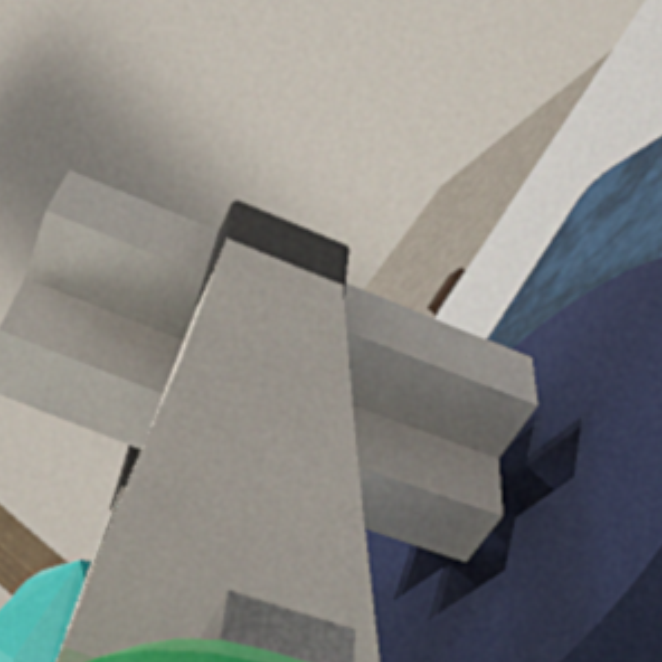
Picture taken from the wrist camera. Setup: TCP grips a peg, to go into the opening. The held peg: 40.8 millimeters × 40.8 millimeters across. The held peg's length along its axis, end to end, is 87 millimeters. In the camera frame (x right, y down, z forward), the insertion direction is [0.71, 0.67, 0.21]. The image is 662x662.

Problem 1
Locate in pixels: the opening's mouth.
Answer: (485, 511)

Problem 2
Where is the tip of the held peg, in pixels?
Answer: (479, 457)

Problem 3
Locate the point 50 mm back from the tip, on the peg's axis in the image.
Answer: (224, 362)

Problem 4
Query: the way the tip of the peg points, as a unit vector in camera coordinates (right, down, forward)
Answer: [0.89, 0.36, 0.28]

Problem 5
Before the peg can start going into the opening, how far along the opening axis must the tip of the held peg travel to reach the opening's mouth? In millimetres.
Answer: 7 mm

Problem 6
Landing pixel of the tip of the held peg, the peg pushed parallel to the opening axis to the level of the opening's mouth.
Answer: (507, 482)

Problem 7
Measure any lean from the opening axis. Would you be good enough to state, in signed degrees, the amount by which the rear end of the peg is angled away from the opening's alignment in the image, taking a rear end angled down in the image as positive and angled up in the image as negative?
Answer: +21°

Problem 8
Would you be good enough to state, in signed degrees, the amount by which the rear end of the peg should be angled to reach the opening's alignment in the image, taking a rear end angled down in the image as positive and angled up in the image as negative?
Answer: -21°

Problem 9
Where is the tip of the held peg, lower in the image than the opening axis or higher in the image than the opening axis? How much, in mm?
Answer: higher, 7 mm

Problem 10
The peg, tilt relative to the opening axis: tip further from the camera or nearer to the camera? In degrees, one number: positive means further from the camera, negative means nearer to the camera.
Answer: 3

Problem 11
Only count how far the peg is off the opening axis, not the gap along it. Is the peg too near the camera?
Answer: No

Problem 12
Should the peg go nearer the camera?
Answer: Yes

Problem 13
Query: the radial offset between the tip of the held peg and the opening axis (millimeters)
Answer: 7 mm
